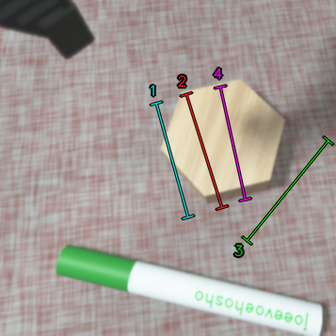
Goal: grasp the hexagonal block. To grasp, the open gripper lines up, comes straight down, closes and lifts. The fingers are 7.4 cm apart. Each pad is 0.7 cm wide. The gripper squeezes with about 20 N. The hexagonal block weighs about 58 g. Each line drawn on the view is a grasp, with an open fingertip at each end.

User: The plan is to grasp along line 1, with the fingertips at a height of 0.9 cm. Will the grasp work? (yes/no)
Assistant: no
